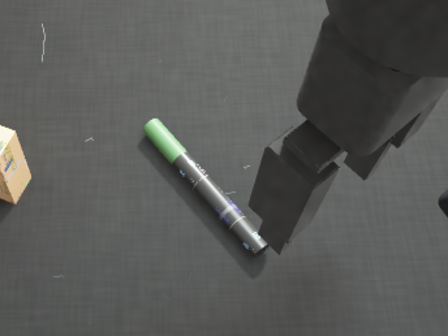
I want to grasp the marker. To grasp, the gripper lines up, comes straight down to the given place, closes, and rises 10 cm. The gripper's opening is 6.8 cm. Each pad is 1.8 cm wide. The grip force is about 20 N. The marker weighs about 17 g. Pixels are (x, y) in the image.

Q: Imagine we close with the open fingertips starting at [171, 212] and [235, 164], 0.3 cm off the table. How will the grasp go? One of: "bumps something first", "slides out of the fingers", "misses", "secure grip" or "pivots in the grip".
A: secure grip
